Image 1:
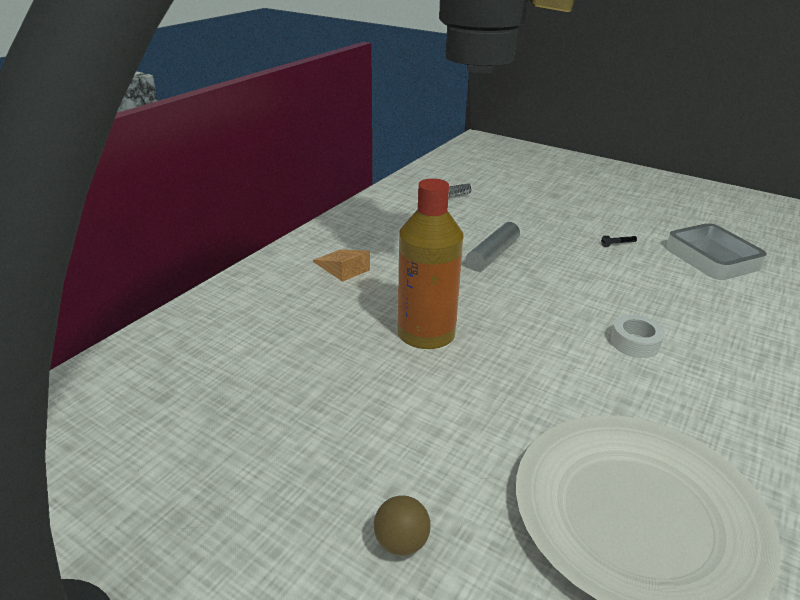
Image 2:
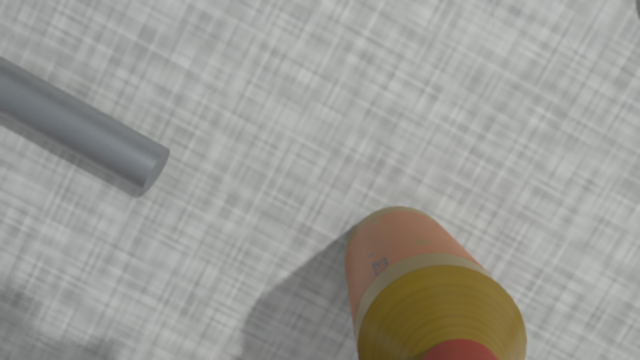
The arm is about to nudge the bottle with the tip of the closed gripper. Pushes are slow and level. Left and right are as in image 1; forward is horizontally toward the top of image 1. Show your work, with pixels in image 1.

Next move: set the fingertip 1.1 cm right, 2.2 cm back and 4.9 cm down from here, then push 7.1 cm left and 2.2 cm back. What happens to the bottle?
Center of mass: (429, 275)
Path: (482, 185) to (408, 194)
The push is 15.2 cm up, and the edge of the base is 3.0 cm past the center of mass.
Tipping takes table friction over about 0.2, and most tables have more.
Answer: It starts to tip over.
